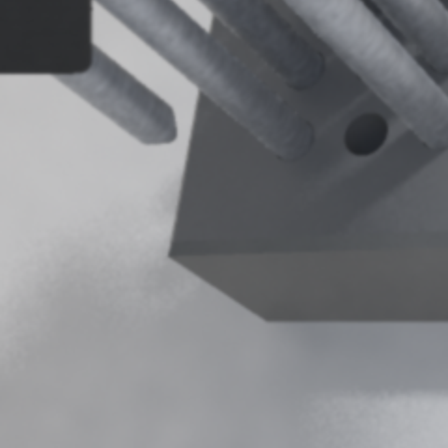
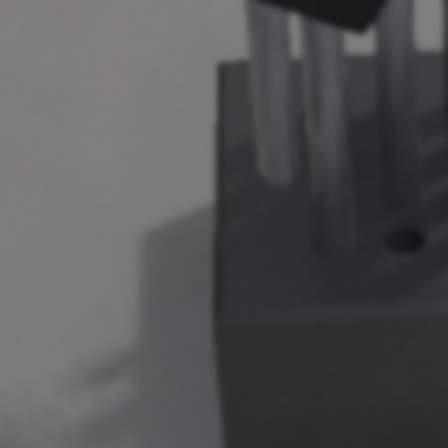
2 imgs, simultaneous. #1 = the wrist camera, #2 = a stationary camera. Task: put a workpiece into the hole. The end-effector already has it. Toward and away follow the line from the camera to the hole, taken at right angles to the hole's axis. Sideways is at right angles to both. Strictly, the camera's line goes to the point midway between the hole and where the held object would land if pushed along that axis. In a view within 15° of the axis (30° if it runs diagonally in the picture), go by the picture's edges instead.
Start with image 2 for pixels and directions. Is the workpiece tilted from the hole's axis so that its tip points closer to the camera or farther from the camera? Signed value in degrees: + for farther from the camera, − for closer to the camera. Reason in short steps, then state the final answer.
Tip at (280, 184)
20 mm back along its center line: (270, 62)
If it were straight, that would be at (271, 62)
The difference has a component of 0.1 px farther from the camera
At about 4.79 px/mm, that's 0.1 / 4.79 = 0.0 mm
Its tail end leans asin(0.0 / 20) = 0° that way
Final answer: 0
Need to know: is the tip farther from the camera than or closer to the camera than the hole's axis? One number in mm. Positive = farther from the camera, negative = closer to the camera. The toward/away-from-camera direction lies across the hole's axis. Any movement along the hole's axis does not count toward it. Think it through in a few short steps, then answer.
Image 2: tip at (280, 184), hole at (405, 240)
Image 1: tip at (169, 135), hole at (366, 134)
Let g be the gap along the axis, d the offset away from image 2's camera, and s the offset to the right in image 2
s ≈ -15.8 mm
In image 2 it looks 8.0 mm out along the axis: 0.76 g + 0.65 d + 0.02 s = 8.0
In image 1 it looks 15.1 mm across the axis (down is positive): -0.72 d - 0.69 s = 15.1
Solving: g = 15.9 mm, d = -5.8 mm
Final answer: -5.8
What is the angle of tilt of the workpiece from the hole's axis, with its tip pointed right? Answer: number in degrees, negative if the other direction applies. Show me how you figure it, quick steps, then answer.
Tip at (280, 184)
20 mm back along its center line: (270, 62)
If it were straight, that would be at (271, 62)
The difference has a component of 0.2 px left
At about 8.05 px/mm, that's 0.2 / 8.05 = 0.0 mm
Its tail end leans asin(0.0 / 20) = 0° that way
Final answer: 0
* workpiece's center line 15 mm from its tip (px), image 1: (92, 75)
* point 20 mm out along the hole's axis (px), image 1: (283, 55)
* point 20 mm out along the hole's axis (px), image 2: (399, 124)
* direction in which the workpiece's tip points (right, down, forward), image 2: [0.00, 0.81, 0.59]
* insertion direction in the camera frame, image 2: [0.00, 0.81, 0.59]
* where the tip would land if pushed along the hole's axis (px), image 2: (287, 277)
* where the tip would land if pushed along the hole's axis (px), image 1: (240, 190)
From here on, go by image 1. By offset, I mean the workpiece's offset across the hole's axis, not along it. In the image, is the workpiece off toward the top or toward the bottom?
Bottom
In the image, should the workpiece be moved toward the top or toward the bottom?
Top
